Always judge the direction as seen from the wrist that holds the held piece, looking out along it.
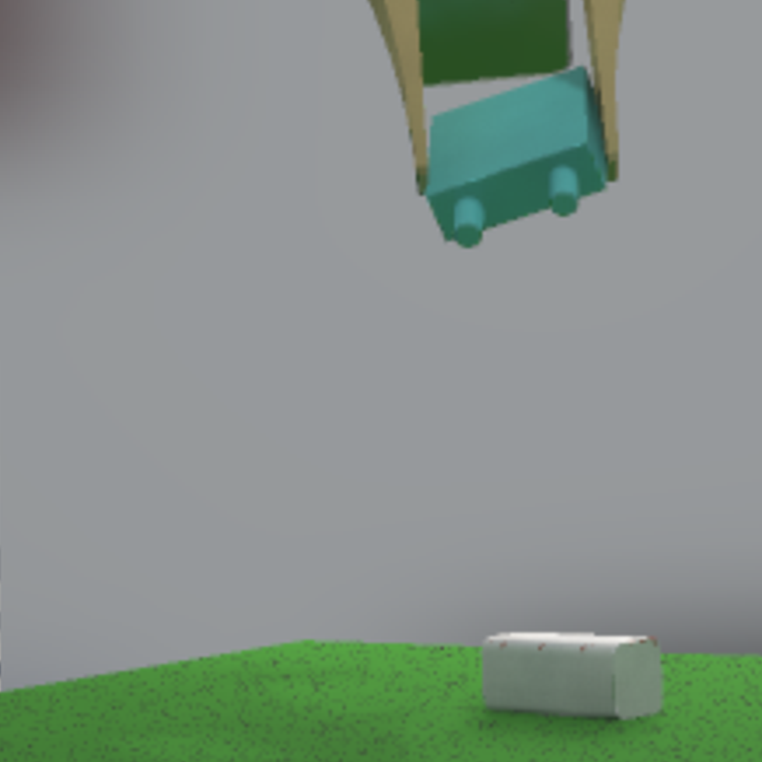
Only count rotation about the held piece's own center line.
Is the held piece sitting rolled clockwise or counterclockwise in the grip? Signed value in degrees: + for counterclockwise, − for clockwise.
-18
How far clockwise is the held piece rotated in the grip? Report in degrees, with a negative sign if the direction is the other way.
+18
